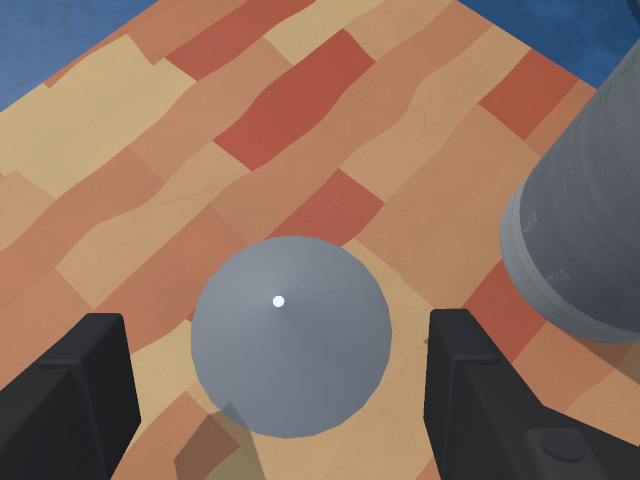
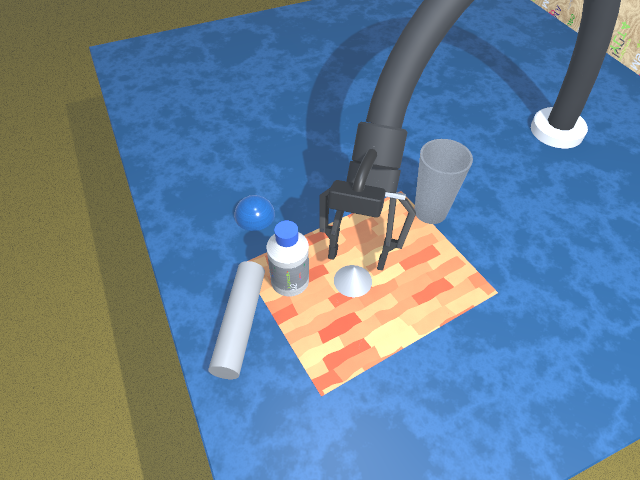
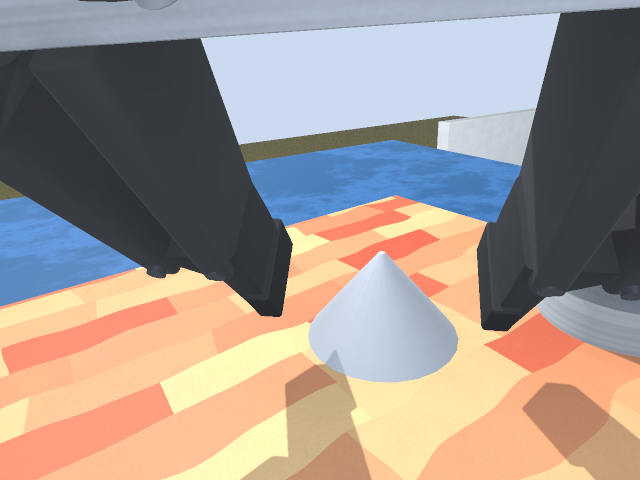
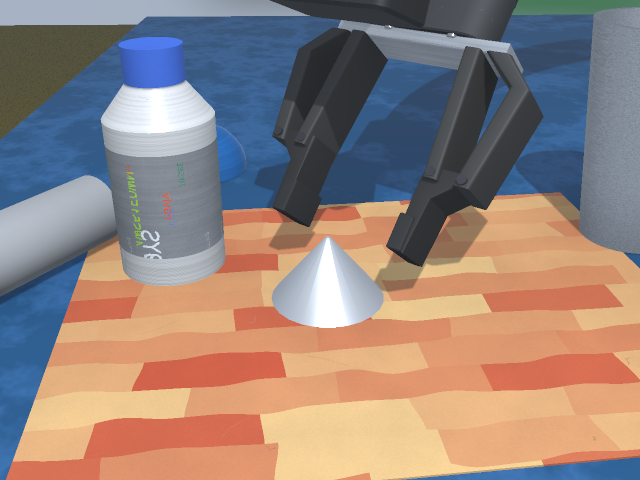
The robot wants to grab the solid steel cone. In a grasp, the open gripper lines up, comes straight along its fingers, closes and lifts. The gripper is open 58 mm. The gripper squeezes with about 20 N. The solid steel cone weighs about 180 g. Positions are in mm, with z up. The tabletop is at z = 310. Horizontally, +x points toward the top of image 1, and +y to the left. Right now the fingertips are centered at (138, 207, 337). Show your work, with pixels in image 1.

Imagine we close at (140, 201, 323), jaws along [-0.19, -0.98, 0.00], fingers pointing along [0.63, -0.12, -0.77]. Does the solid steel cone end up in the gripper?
Open fingertips: (188, 340) and (438, 390)
Their height above the table: 13 mm
Way in: clear.
The fingers overlap it by 8 mm from their tips.
They meet a corner or a slope.
That's too steep for friction to hold.
Answer: No
